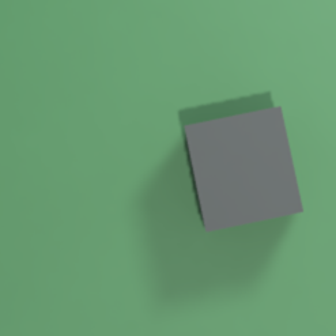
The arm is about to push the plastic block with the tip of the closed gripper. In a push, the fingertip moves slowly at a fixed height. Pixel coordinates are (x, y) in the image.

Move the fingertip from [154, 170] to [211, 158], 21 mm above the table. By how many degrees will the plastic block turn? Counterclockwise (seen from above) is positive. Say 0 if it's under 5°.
-10

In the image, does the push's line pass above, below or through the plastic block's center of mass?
Above it

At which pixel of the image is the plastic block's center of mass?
[242, 170]

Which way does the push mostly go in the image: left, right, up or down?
right
